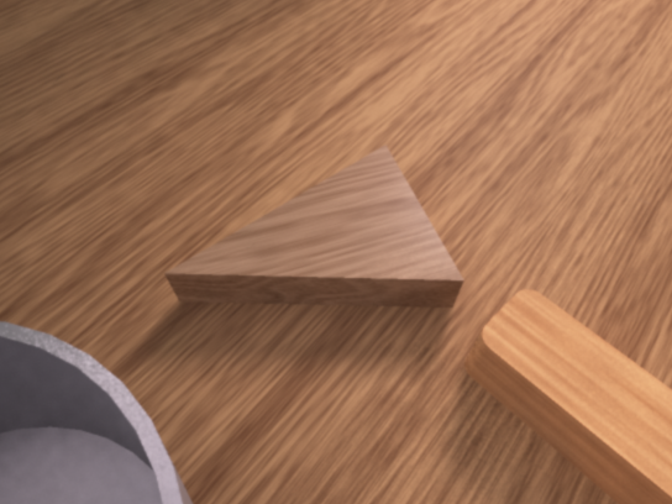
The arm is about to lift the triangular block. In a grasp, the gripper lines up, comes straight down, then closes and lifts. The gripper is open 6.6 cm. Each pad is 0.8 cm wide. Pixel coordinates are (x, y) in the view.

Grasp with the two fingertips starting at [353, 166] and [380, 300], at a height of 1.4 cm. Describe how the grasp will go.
It's held firmly, and lifts cleanly.
